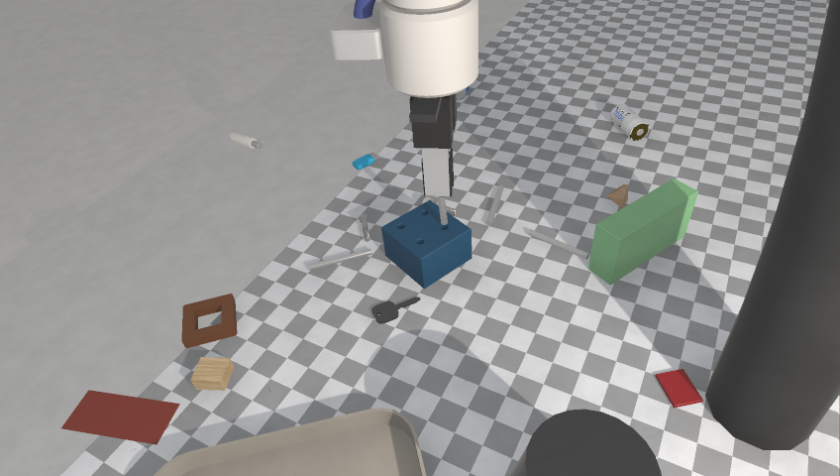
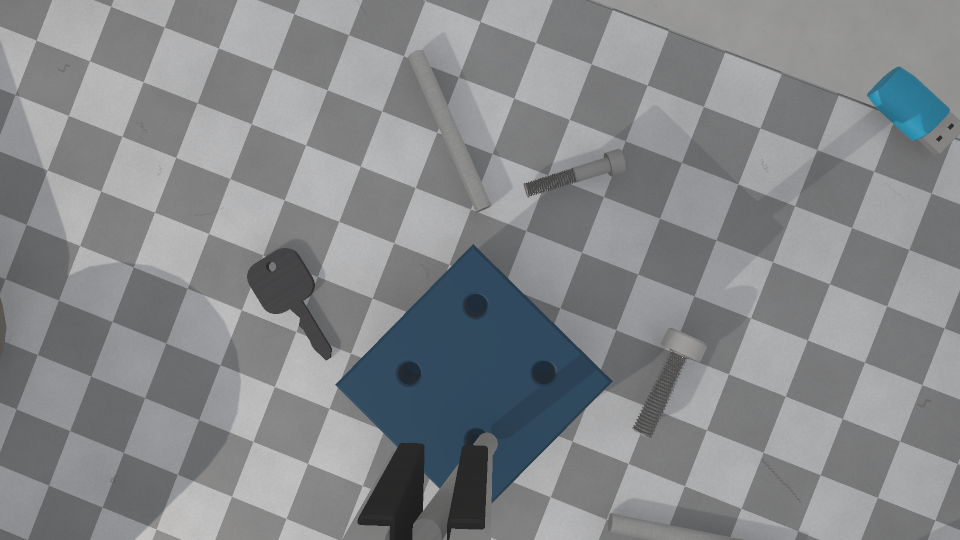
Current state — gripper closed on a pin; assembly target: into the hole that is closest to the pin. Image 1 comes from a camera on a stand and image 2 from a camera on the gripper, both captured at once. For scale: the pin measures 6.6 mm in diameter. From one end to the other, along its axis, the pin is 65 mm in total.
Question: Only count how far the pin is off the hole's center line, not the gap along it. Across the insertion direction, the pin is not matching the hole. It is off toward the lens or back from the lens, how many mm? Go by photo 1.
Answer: Back from the lens, 3 mm.
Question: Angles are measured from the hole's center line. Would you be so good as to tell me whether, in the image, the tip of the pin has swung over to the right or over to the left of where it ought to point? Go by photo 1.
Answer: It has swung 2° over to the right.
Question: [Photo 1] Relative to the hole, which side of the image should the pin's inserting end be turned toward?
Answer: Left
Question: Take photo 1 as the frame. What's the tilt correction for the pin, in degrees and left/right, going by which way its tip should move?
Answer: 2° left
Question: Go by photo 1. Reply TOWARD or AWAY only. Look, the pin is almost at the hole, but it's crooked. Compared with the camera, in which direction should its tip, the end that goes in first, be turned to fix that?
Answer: TOWARD
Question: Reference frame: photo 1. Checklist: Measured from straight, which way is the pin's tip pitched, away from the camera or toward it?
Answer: The tip is pitched 10° away from the camera.
